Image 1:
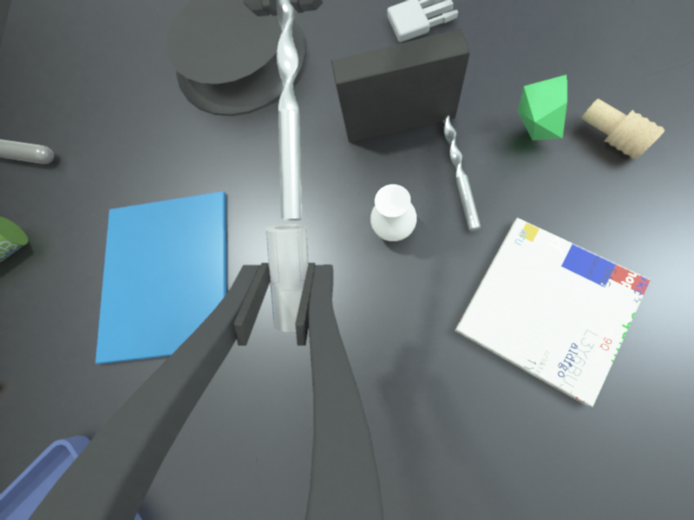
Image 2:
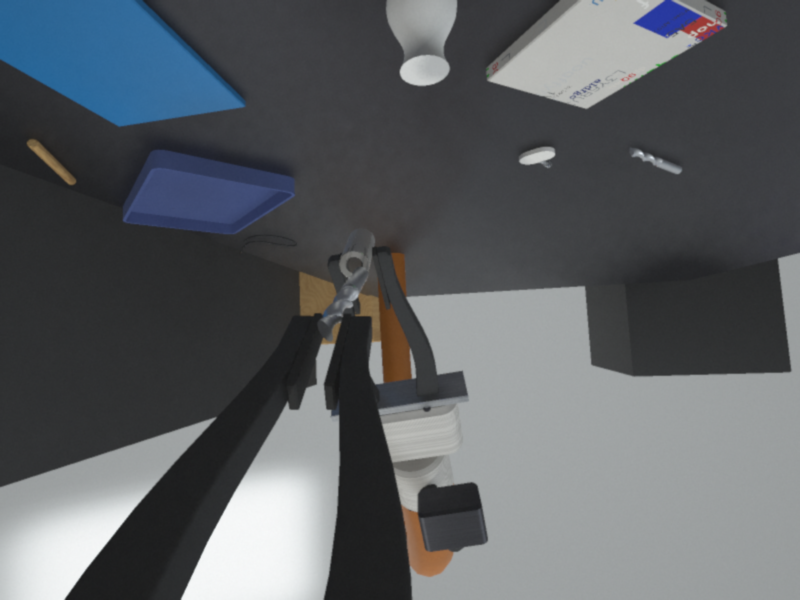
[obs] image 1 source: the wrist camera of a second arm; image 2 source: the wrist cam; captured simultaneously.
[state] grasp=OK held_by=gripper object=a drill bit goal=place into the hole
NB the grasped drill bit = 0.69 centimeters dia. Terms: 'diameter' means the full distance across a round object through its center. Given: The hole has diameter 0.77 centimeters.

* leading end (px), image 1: (291, 220)
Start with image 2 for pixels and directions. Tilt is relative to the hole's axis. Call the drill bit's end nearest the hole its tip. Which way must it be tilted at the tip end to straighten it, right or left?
left
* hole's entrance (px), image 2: (354, 265)
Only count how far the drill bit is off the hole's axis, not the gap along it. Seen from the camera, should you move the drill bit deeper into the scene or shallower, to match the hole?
Shallower
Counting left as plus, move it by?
3.9 mm
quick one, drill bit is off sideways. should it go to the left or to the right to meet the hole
to the left
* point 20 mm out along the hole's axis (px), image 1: (282, 166)
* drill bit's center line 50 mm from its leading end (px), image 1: (287, 64)
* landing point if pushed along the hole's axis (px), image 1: (292, 228)
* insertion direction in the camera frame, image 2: [0.02, -0.43, 0.90]
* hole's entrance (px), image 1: (286, 227)
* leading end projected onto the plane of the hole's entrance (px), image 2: (361, 271)
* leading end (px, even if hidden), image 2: (361, 273)
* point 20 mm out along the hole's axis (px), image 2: (348, 282)
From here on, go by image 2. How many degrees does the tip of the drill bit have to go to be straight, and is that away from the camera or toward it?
9.7°, toward the camera
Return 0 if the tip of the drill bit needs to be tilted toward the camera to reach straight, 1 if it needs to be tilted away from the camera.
0
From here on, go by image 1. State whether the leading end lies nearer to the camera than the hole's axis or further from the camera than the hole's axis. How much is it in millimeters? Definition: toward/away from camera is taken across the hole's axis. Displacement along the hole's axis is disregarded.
nearer, 4.0 mm
